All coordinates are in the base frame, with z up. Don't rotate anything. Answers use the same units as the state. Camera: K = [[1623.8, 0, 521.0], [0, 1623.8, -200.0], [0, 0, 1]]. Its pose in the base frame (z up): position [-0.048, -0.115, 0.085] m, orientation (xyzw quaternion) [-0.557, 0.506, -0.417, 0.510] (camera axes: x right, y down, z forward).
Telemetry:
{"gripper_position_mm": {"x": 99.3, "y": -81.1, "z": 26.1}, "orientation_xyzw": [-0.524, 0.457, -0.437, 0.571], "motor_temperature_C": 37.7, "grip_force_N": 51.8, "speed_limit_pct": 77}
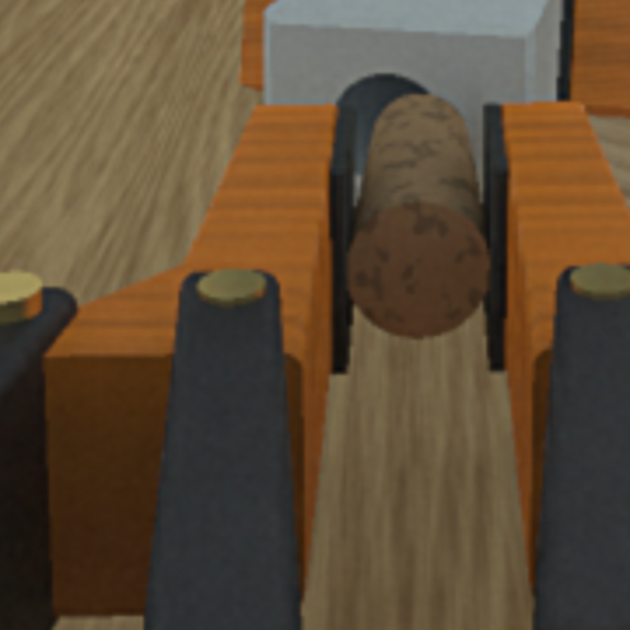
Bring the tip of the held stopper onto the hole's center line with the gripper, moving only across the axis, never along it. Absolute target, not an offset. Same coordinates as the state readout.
{"x": 99.3, "y": -77.1, "z": 26.5}
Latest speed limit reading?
77%
